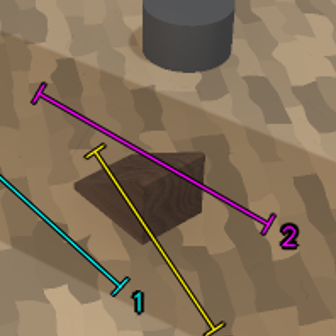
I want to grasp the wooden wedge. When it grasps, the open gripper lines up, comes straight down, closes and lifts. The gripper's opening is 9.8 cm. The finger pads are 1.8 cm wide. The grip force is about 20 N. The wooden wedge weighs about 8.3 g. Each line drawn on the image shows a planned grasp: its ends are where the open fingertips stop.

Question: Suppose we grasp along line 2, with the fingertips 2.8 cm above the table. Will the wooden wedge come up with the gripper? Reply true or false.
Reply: false
